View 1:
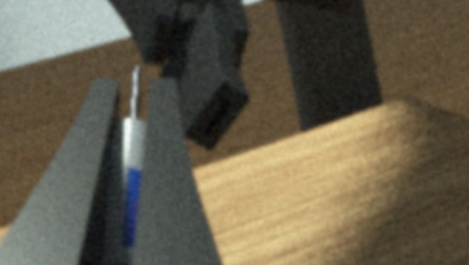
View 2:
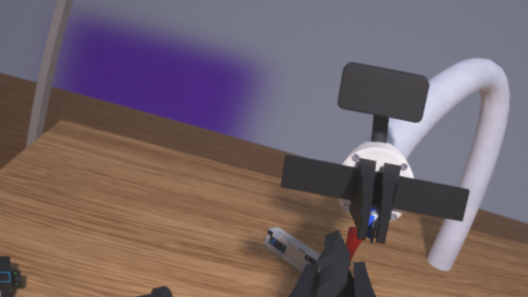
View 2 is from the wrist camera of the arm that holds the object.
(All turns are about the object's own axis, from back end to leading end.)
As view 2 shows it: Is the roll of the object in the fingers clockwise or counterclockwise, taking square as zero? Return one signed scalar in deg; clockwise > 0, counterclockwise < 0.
-22
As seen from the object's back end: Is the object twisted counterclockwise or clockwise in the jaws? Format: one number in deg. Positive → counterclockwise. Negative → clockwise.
22
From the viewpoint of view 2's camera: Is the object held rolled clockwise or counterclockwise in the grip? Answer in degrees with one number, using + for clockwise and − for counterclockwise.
-22
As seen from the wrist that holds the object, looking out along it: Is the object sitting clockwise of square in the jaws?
no
